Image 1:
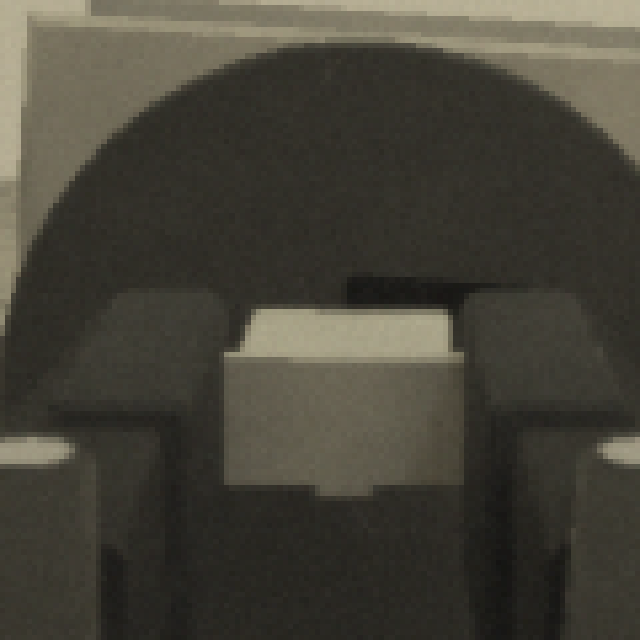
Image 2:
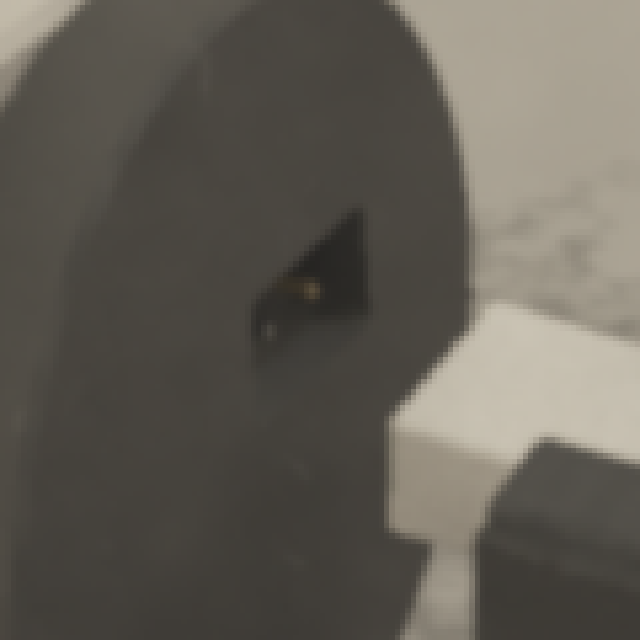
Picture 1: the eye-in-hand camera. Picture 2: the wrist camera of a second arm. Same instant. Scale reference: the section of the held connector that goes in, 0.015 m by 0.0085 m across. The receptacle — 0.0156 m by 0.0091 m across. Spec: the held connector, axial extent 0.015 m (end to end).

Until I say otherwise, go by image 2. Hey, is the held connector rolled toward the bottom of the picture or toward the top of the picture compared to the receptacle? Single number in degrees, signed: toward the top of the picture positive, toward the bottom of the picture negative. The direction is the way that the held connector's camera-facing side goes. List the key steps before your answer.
Across its leading end, its midline runs from (439, 467) to (443, 356)
Matched to the receptacle, that would run from (437, 470) to (445, 354)
So it's rolled about 4° toward the bottom of the picture
So: -4
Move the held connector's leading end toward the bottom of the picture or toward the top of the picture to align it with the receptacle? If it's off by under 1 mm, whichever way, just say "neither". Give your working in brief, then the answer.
Leading end at (441, 413), receptacle at (312, 314)
Gap along the axis ≈ 12.4 mm
Pushed straight in, it lands at (263, 374)
Its miss has a component of 68.6 px toward the bottom of the picture
Scale that way ≈ 15.76 px/mm
Offset = 68.6 / 15.76 = 4.4 mm
So: Up
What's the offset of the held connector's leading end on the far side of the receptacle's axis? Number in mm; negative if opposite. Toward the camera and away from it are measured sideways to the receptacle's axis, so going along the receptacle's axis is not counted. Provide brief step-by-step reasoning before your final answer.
Leading end at (441, 413), receptacle at (312, 314)
Gap along the axis ≈ 12.4 mm
Pushed straight in, it lands at (263, 374)
Its miss has a component of 36.6 px nearer to the camera
Scale that way ≈ 7.01 px/mm
Offset = 36.6 / 7.01 = 5.2 mm
So: -5.2
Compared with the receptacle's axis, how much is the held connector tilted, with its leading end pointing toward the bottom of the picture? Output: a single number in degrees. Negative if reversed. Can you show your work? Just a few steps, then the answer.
Leading end at (441, 413)
10 mm back along its center line: (588, 460)
If it were straight, that would be at (589, 445)
The difference has a component of 15.3 px toward the bottom of the picture
At about 16.4 px/mm, that's 15.3 / 16.4 = 0.9 mm
Its back end leans asin(0.9 / 10) = 5° that way, so its leading end points toward the top of the picture
So: -5
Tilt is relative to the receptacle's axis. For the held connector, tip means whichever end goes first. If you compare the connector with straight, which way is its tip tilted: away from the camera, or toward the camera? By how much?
Toward the camera, 3 degrees
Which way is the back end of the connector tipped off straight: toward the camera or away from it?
The back end is tipped away from the camera.
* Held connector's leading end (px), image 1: (350, 364)
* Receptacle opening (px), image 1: (436, 335)
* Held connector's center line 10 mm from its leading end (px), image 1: (346, 401)
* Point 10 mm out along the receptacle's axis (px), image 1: (439, 354)
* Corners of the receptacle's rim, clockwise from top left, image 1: (344, 274), (535, 286), (527, 396), (338, 383)
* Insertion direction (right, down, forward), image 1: [0.01, -0.09, 1.00]
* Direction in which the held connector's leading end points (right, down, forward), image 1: [0.02, -0.20, 0.98]
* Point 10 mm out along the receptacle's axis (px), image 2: (452, 344)
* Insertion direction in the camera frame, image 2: [-0.93, -0.23, 0.28]
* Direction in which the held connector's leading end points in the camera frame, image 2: [-0.92, -0.31, 0.22]
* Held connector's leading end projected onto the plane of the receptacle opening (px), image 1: (353, 340)
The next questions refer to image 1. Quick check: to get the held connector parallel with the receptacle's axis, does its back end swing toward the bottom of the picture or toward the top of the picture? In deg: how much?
6° up
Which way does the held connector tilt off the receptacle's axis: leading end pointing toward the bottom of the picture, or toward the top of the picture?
Up
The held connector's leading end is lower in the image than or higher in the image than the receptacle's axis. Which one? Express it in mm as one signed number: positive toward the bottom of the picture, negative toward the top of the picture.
0.4
